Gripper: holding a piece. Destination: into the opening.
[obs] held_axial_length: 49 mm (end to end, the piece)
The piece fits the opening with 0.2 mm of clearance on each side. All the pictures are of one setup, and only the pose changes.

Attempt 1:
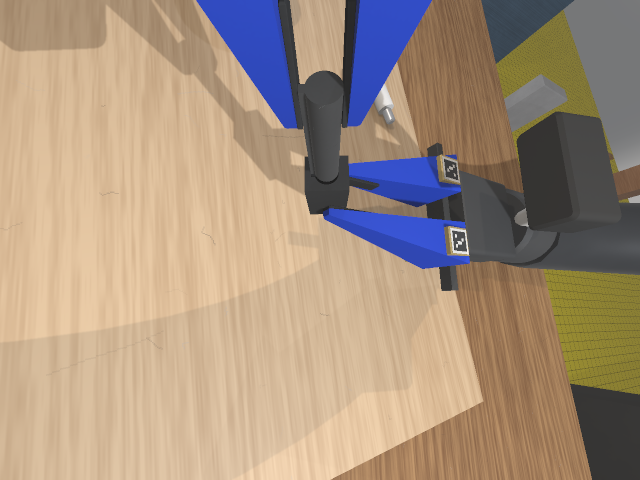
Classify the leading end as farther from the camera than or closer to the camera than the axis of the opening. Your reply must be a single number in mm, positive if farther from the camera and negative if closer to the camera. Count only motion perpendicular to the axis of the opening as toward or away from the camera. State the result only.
0.0
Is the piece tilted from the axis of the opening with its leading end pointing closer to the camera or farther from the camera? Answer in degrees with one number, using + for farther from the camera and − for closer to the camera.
0
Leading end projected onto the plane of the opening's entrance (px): [326, 173]

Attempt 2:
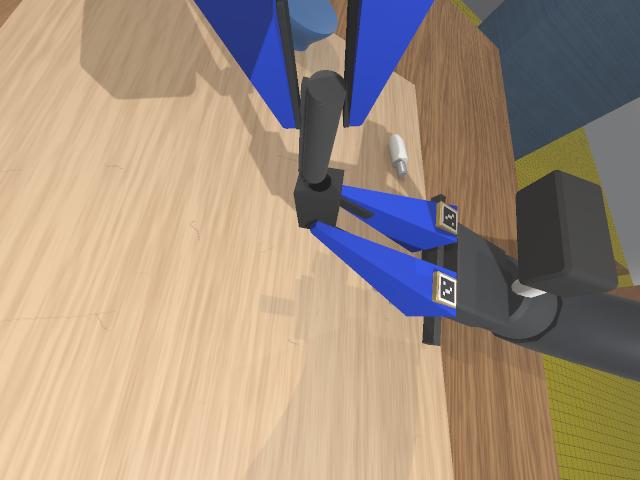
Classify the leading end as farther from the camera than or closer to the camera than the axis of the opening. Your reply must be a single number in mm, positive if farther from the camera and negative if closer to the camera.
1.9
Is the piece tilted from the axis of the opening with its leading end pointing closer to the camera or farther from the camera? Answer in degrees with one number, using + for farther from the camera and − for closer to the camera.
9
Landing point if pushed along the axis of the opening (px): [314, 177]

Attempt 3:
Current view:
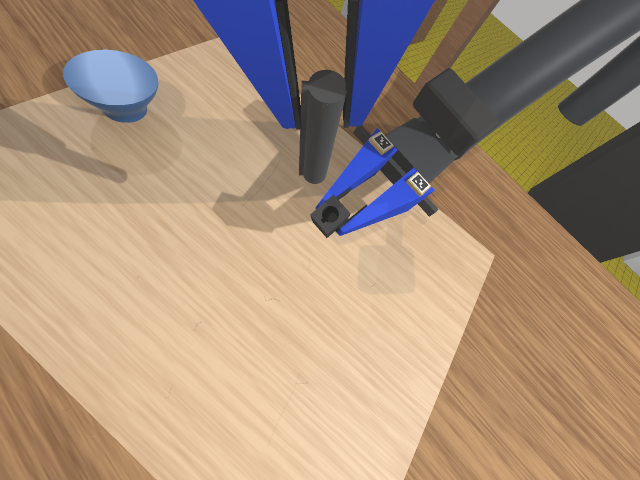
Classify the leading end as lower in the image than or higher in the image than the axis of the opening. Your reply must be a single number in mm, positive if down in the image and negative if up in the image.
-9.2
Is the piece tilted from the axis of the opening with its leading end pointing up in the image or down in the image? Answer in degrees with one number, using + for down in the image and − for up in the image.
9
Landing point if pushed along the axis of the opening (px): [318, 200]

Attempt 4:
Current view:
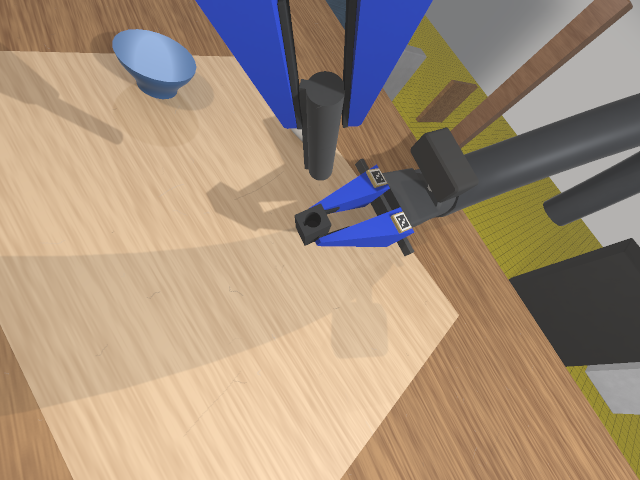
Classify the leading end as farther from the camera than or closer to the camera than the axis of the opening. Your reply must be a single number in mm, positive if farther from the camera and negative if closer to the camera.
4.0
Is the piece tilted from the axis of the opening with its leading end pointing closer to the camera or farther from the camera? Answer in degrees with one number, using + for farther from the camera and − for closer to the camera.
1
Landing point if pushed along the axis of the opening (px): [314, 214]

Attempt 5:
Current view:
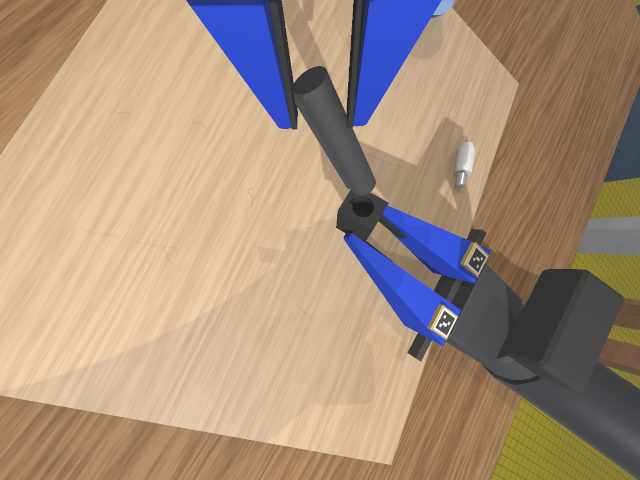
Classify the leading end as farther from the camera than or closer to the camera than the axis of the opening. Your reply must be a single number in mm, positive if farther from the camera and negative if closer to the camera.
0.6
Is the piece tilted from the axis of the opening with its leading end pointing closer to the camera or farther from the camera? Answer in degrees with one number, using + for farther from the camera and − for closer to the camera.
-7
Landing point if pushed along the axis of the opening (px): [357, 203]

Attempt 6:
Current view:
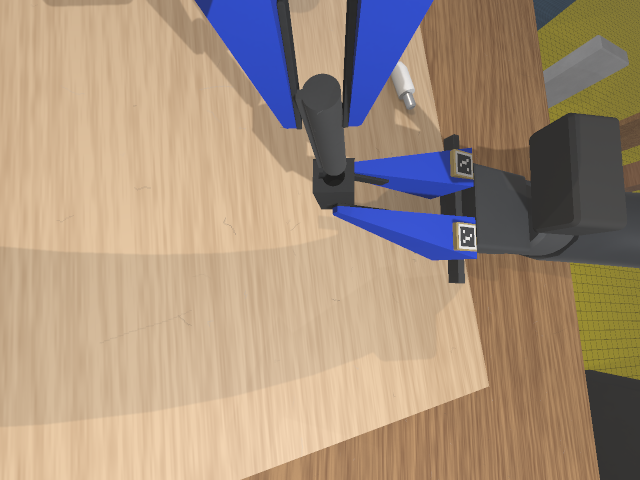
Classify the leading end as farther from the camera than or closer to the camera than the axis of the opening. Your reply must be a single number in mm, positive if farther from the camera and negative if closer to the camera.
1.0
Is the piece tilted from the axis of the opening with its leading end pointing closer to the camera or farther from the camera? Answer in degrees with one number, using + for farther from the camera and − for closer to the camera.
0
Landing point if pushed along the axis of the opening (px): [335, 172]
